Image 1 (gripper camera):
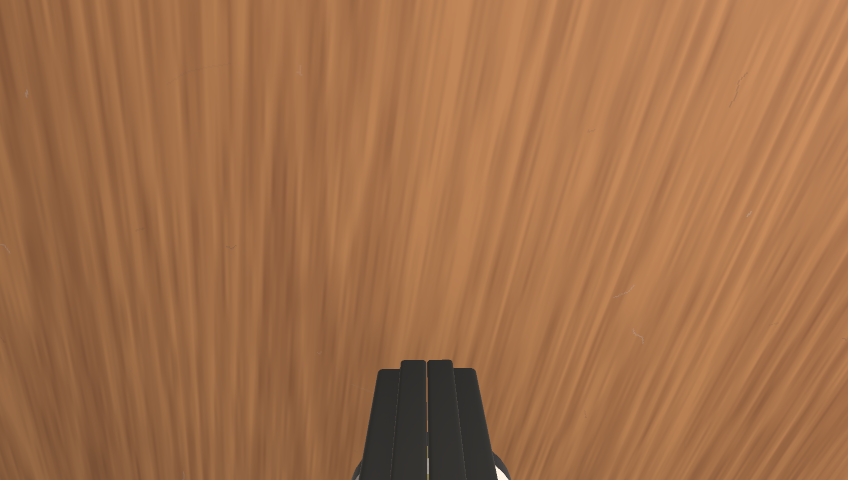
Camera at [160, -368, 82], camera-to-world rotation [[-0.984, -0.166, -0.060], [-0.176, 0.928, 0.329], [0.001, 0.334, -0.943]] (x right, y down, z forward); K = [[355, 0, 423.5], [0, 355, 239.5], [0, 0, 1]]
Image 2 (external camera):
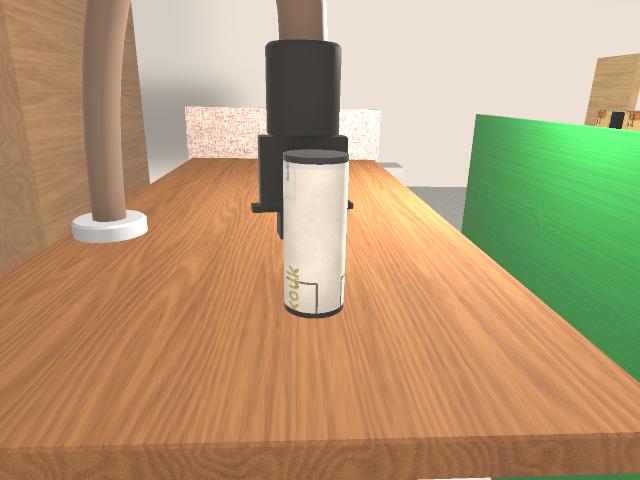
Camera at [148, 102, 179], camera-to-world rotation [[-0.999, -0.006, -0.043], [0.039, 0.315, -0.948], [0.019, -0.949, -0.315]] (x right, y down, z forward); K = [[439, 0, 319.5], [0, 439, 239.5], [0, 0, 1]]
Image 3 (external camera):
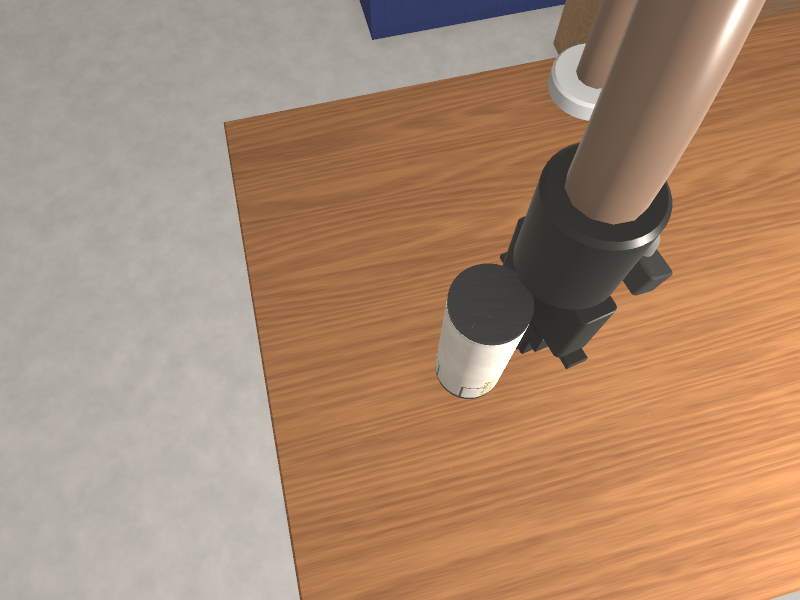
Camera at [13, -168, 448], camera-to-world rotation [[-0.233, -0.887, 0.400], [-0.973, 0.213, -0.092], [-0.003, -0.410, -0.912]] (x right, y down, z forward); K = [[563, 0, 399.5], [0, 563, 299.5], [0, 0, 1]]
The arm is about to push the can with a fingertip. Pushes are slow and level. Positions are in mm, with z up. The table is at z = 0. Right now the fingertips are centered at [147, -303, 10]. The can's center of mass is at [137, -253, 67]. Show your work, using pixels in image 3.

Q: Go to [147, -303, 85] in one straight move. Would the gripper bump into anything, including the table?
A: Path of the gripper's tip: [523, 338] to [543, 301]
Height above the table: 10 mm to 85 mm
Nothing is in the way.
Answer: No.
